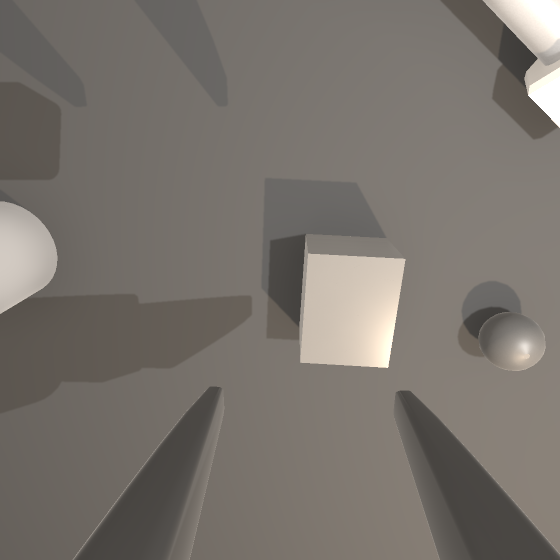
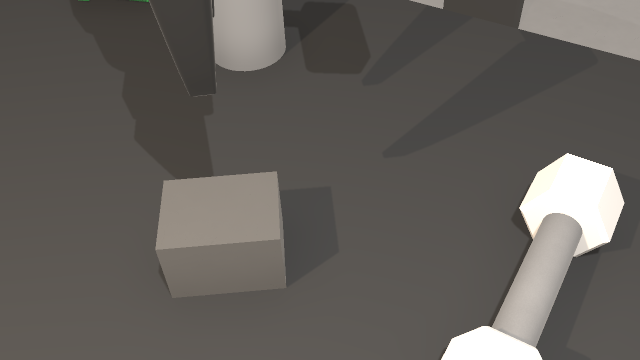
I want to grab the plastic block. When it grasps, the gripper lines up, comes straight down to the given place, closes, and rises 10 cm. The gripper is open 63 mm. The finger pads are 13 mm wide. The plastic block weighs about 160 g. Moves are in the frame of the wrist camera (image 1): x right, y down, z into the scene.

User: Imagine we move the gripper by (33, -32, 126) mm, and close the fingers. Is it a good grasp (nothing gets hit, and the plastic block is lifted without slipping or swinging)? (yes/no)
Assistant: yes

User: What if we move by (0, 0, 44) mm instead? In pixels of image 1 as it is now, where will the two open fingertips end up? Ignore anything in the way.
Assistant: (236, 371) and (367, 374)

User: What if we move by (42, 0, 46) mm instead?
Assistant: (323, 370) and (454, 373)

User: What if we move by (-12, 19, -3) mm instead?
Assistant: (188, 452) and (362, 456)

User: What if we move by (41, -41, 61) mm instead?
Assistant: (318, 287) and (439, 288)

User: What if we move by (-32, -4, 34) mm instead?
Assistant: (165, 367) and (302, 369)

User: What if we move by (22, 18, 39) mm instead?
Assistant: (282, 411) and (418, 414)

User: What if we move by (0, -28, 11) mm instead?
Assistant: (227, 319) and (386, 322)
